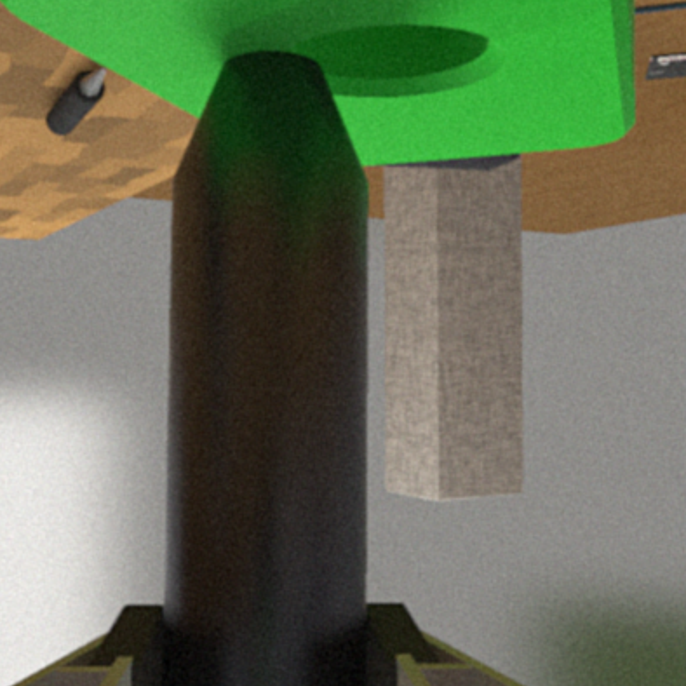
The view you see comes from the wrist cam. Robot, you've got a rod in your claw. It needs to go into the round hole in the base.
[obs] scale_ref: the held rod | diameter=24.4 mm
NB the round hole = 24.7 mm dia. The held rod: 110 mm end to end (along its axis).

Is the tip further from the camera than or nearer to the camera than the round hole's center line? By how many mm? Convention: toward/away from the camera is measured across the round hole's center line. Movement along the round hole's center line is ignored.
0.9 mm nearer
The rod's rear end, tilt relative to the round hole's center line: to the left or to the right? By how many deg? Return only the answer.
1 degree left
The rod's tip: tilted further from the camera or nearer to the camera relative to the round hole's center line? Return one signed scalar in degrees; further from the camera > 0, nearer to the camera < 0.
4
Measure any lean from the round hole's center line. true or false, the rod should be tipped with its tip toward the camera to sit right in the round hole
true
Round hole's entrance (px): (388, 65)
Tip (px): (271, 70)
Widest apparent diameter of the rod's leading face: 100 px
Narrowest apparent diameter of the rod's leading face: 37 px
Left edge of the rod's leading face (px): (222, 70)
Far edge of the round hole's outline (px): (383, 93)
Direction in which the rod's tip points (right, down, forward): [0.01, -1.00, 0.07]
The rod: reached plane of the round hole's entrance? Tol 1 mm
Yes
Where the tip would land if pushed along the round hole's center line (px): (271, 65)
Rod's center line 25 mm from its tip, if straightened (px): (272, 269)
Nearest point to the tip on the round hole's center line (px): (389, 69)
